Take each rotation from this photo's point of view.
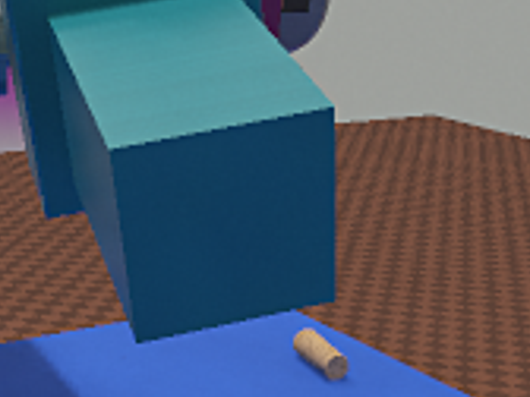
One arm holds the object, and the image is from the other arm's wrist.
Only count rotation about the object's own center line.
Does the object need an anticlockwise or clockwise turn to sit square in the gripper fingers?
clockwise
